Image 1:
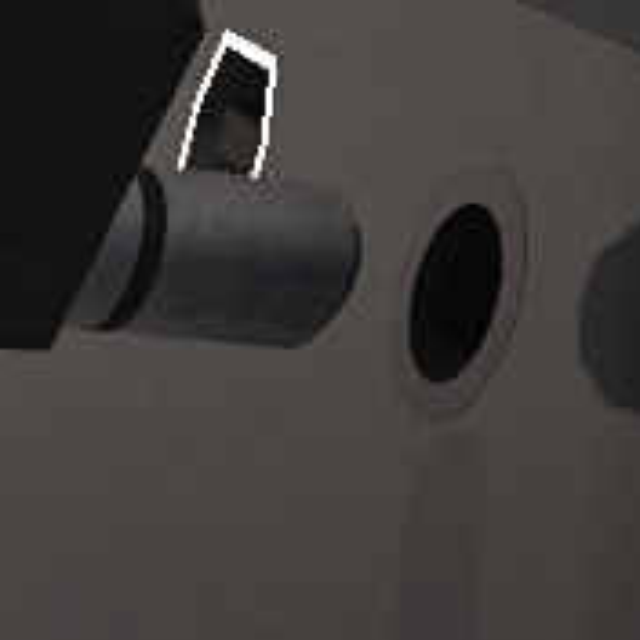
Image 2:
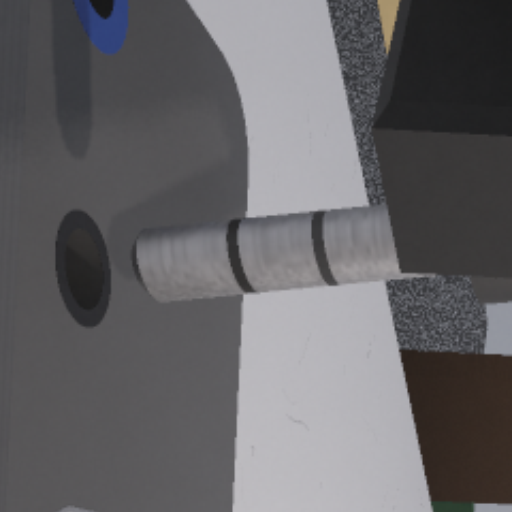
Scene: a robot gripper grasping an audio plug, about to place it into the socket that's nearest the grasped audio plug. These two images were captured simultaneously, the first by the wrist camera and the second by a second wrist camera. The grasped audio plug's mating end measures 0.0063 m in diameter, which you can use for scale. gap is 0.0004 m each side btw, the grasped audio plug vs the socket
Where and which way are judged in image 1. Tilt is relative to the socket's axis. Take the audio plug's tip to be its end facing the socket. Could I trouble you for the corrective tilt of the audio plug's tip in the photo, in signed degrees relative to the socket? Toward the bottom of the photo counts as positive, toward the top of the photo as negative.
-2.2°

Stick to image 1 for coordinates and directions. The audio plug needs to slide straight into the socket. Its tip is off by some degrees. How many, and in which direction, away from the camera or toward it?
8.0 degrees, away from the camera.

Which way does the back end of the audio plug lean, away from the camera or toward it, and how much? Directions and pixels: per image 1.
Toward the camera, 8.0 degrees.

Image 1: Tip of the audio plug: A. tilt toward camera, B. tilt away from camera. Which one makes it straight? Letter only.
A

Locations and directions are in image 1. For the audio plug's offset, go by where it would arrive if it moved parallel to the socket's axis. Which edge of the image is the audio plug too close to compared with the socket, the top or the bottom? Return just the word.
top

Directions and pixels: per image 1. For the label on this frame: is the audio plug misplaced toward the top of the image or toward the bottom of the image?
Top

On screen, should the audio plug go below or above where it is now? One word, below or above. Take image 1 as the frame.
below
